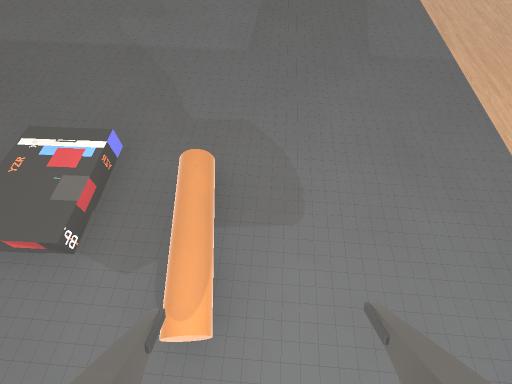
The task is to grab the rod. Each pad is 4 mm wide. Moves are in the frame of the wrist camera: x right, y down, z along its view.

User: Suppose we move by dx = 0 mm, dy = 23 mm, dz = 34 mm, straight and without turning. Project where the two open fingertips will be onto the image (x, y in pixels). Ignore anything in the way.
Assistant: (187, 326) and (337, 321)

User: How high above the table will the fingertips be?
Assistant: 3 mm

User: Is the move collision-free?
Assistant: No.
